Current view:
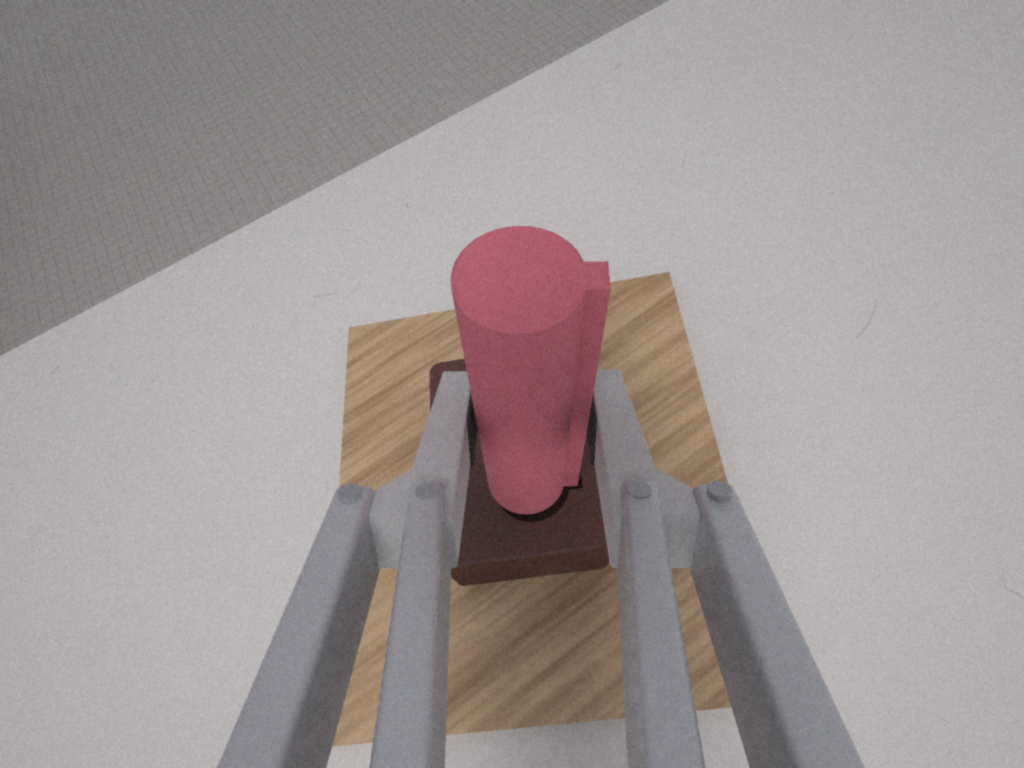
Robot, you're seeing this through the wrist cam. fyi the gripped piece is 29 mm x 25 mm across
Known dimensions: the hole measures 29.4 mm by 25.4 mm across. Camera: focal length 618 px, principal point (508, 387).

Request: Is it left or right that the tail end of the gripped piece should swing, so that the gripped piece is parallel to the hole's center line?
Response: left

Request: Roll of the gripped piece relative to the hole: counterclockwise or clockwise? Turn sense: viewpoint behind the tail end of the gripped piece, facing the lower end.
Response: clockwise

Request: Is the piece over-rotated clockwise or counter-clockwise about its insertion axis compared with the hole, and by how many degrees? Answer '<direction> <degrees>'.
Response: clockwise 5

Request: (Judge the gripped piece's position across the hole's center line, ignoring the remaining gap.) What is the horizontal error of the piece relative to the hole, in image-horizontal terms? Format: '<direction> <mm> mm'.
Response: left 1 mm

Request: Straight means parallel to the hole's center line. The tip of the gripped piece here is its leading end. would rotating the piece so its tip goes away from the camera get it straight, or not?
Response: no

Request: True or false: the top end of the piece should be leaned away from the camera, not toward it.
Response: True

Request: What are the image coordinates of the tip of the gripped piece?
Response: (526, 477)

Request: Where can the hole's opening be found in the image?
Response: (532, 485)

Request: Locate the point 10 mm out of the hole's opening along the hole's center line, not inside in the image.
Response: (527, 474)

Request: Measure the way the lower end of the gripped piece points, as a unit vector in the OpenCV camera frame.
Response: [0.04, 0.49, 0.87]

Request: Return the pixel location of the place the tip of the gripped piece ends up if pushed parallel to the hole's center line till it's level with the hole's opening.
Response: (529, 485)

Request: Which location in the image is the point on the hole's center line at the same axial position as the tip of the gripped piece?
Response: (529, 477)

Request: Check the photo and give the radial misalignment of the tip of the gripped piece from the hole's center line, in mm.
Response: 1 mm
